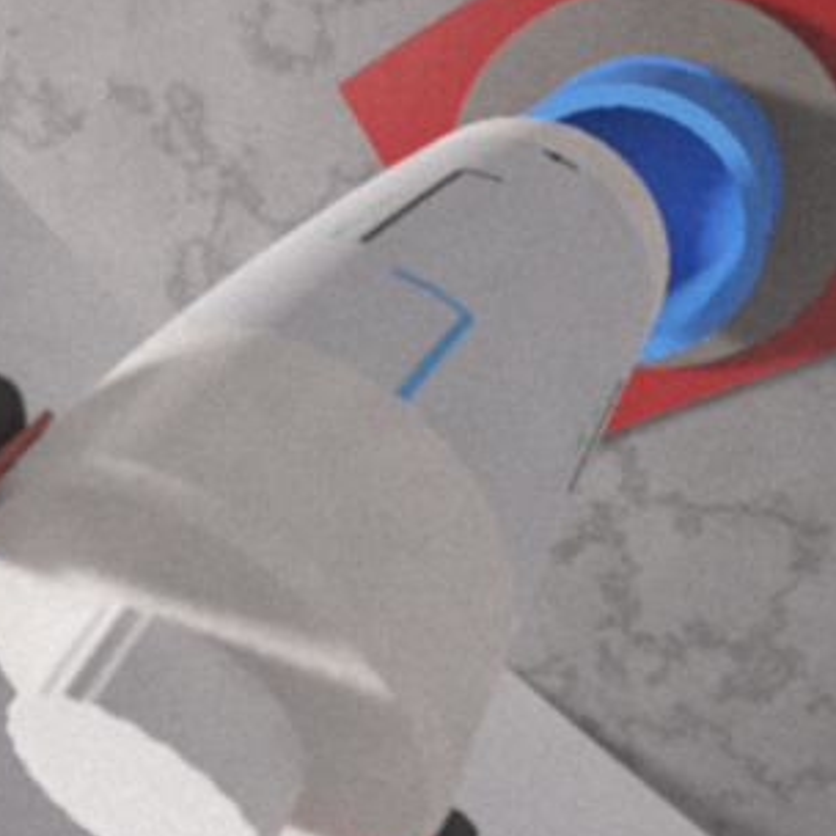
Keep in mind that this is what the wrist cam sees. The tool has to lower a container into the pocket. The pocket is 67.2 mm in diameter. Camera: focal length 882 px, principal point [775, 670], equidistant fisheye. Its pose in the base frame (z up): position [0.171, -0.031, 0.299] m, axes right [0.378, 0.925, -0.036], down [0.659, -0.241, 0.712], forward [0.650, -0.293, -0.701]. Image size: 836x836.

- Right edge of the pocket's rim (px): [744, 225]
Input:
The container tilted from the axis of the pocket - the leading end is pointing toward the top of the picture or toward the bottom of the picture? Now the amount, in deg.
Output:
0.6 deg up
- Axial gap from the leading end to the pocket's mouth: 42.0 mm
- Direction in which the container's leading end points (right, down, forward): [0.08, -0.72, 0.69]
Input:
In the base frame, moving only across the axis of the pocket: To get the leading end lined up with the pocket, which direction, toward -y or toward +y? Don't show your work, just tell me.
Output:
+y
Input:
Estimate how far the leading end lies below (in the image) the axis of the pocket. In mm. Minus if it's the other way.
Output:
-7.0
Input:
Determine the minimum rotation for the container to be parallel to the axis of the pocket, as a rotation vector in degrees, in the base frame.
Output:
[-2, 0, 0]
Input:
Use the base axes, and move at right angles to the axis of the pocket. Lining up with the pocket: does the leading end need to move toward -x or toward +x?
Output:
+x
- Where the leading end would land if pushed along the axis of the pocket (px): [569, 206]
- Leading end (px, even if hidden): [523, 257]
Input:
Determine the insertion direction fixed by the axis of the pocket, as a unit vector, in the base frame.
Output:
[0.00, 0.00, -1.00]
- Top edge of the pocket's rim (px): [605, 105]
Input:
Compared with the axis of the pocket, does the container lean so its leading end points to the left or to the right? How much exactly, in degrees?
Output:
2.3 deg right
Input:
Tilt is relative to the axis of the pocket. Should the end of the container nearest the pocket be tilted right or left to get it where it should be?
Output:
left
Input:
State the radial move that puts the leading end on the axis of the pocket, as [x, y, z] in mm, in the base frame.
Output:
[10.9, 8.1, 0.0]
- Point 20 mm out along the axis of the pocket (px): [599, 252]
